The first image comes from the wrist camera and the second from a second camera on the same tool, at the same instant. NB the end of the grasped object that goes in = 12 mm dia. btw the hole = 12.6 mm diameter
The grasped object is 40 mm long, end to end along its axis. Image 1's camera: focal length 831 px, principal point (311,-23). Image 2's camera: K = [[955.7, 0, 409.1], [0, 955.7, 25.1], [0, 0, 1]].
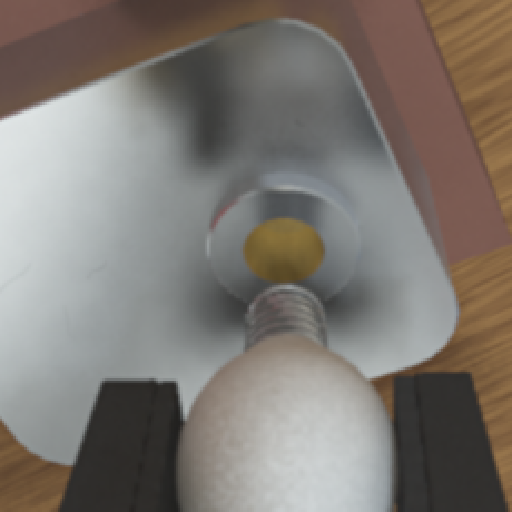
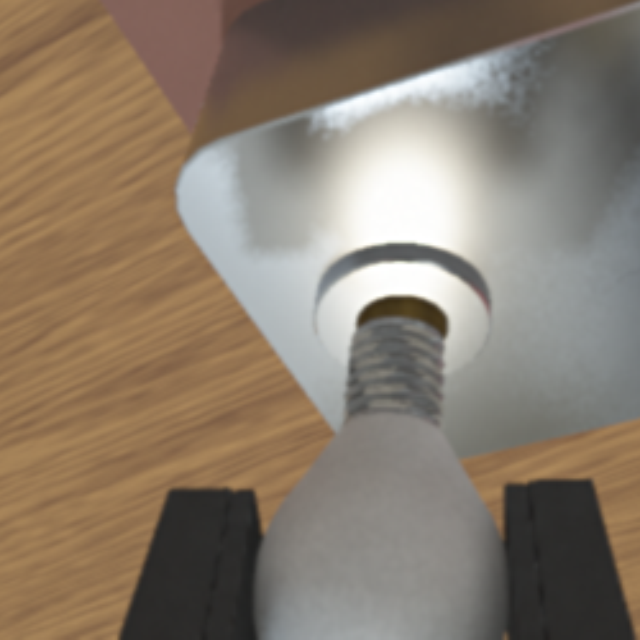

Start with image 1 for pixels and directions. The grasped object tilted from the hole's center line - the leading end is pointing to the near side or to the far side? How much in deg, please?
far side, 10 degrees

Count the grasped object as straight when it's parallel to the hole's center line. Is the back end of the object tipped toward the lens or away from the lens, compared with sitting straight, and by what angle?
Toward the lens, 10°

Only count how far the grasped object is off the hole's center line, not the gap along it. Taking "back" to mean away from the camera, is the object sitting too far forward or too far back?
too far back

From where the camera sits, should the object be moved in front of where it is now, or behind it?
in front

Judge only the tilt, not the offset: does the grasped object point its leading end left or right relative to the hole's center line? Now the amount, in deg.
left, 1 degree
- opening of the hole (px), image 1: (283,251)
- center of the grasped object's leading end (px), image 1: (285,318)
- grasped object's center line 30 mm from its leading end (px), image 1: (288,481)
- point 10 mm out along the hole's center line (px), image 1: (282,299)
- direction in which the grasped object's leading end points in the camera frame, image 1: [-0.04, -0.22, 0.97]
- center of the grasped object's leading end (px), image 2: (397,341)
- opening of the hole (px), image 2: (402,325)
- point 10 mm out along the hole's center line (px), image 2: (400,390)
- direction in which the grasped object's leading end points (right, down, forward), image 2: [0.05, -0.67, 0.74]
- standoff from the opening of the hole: 7 mm
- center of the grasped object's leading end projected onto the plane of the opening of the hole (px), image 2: (399,294)
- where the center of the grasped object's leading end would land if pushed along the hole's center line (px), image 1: (286,281)

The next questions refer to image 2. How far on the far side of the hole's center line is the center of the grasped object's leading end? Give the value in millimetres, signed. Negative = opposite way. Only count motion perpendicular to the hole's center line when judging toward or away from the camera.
-6

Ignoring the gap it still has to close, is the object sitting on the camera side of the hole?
Yes

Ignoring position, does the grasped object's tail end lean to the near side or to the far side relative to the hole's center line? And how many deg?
far side, 10 degrees

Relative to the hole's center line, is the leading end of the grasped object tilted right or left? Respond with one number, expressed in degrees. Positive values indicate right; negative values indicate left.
+1
